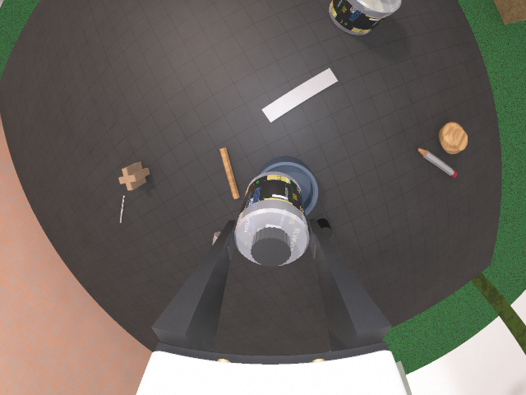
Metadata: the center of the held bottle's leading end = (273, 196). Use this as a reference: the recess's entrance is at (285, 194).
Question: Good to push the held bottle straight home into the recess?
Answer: No. Tilt the held bottle's tail end 7° nearer to the camera, pivoting on its leading end. Move the held bottle 13 mm to the right and 1 mm nearer to the camera. Then guide it straight in.
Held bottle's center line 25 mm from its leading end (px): (273, 209)
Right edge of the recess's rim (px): (313, 193)
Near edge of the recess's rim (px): (285, 166)
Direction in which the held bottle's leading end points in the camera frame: [0.05, -0.46, 0.89]
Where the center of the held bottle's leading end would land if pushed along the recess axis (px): (273, 194)
